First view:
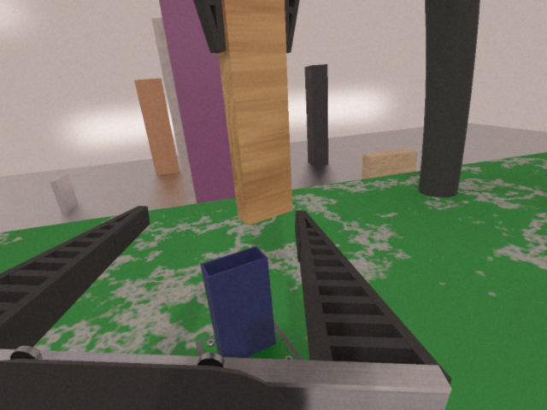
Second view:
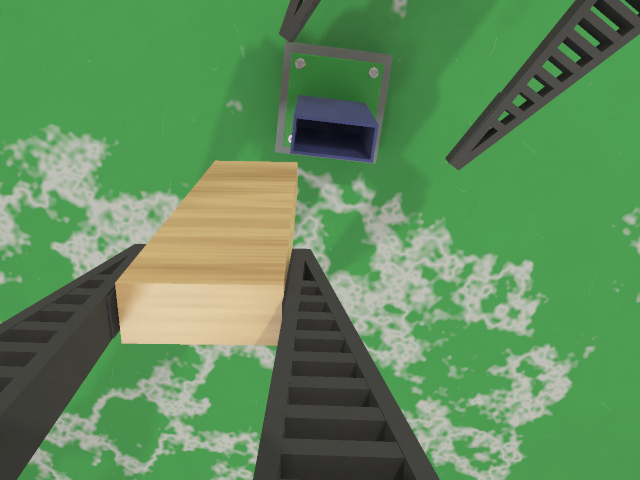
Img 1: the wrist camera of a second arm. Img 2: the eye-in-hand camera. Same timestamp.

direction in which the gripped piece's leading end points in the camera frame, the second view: [-0.02, -0.33, 0.94]
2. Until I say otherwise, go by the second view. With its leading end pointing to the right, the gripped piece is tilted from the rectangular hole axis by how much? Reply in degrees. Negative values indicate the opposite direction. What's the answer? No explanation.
0
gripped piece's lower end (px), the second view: x=256, y=177
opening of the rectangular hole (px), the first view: x=233, y=260
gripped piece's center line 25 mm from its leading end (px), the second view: x=251, y=192
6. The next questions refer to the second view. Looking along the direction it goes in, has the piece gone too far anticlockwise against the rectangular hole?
Yes
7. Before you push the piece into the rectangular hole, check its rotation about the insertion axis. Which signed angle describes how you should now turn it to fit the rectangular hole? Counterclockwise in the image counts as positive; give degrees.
-5°
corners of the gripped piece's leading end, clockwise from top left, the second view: x=215, y=160, x=297, y=162, x=297, y=194, x=216, y=193
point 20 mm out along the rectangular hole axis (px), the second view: x=335, y=148
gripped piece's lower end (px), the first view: x=265, y=214
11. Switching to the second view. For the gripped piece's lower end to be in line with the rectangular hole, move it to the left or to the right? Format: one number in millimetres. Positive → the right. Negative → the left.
35.3
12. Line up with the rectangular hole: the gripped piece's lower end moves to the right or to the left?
right
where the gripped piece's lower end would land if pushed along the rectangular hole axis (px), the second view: x=260, y=168
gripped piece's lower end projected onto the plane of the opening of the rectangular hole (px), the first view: x=267, y=235
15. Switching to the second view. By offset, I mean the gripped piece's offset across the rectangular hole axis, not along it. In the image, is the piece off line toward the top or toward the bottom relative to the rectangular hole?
Toward the bottom
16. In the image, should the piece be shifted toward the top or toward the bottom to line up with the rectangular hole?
Toward the top
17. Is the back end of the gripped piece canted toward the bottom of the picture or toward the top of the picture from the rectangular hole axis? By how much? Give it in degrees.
2 degrees up
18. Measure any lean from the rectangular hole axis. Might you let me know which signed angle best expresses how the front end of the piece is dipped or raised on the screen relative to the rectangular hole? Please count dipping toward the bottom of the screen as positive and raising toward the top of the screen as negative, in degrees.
+2°
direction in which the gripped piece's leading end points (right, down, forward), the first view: [0.06, 0.91, 0.40]
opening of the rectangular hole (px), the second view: x=334, y=139
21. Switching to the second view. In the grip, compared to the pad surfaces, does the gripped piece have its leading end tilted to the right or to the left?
left
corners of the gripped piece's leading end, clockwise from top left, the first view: x=238, y=217, x=280, y=204, x=292, y=210, x=248, y=225
